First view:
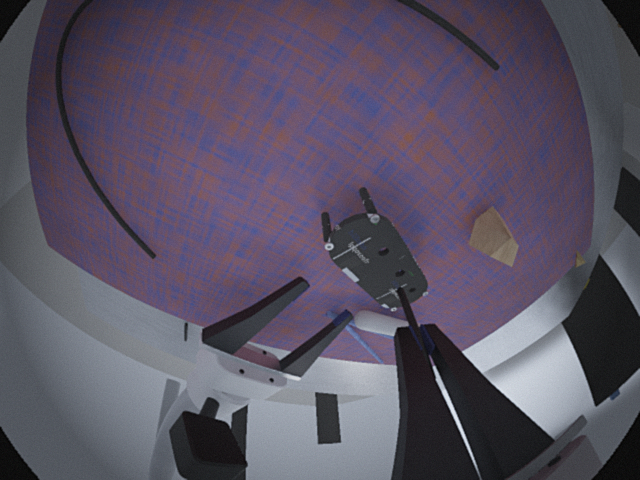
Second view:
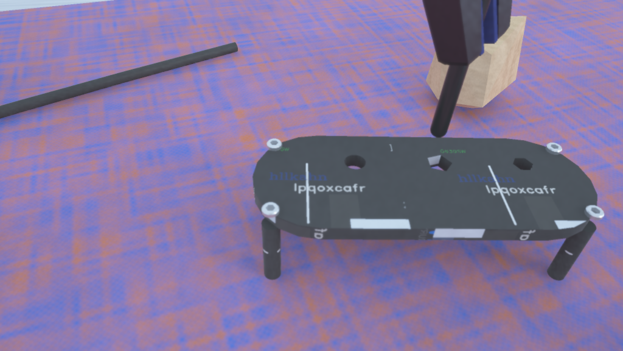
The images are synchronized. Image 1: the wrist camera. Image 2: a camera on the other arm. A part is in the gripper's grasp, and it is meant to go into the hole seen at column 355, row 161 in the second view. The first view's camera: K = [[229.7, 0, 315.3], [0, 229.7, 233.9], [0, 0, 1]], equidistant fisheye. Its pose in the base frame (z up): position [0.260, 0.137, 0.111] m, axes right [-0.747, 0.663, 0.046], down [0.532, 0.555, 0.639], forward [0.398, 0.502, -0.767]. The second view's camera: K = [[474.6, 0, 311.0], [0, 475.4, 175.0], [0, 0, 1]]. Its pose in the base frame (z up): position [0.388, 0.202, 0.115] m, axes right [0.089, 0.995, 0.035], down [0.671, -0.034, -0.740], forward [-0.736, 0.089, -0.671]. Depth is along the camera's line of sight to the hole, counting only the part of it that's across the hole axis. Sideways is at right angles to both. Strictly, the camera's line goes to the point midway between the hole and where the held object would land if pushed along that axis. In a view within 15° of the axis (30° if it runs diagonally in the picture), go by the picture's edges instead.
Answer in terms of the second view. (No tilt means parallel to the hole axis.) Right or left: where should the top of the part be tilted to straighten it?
left

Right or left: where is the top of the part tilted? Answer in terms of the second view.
right

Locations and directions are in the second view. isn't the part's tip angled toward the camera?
yes

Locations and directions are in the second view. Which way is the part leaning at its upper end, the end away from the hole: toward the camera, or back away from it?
Back away from it
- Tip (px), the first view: (399, 287)
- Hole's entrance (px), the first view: (383, 251)
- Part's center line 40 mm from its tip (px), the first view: (422, 351)
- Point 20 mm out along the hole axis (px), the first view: (393, 280)
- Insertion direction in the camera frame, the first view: [-0.05, -0.64, 0.77]
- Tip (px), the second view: (436, 135)
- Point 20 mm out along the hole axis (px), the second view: (362, 103)
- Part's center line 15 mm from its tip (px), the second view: (452, 86)
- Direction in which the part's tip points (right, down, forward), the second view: [-0.09, 0.76, 0.64]
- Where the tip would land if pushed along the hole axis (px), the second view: (427, 169)
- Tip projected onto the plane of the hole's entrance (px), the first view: (393, 272)

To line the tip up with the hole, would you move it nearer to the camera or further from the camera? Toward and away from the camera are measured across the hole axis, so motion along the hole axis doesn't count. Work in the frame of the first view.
Nearer
